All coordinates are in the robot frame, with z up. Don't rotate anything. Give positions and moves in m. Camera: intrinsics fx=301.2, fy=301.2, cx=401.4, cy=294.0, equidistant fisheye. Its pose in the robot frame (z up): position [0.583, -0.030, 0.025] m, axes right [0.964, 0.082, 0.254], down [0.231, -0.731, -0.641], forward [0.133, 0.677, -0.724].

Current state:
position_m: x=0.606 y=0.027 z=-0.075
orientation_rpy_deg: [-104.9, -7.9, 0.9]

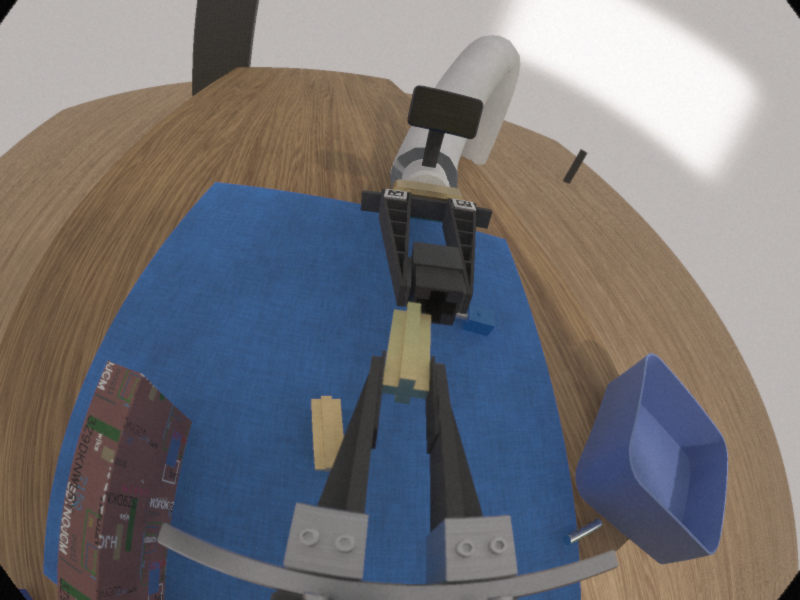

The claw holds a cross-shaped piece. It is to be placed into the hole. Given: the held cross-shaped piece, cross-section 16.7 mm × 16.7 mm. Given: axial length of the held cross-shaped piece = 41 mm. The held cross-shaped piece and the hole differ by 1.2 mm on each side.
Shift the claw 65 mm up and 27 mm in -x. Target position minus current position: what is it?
x=-0.027 y=0.000 z=0.065
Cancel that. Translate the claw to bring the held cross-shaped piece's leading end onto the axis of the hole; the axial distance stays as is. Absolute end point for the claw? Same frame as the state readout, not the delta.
x=0.617 y=0.028 z=-0.072
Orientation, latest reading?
[-104.9, -7.9, 0.9]
